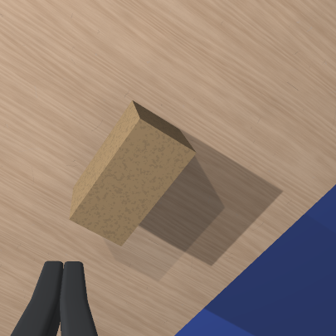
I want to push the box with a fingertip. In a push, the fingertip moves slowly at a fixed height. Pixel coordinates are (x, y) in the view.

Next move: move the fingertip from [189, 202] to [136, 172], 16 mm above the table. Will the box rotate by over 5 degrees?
No.
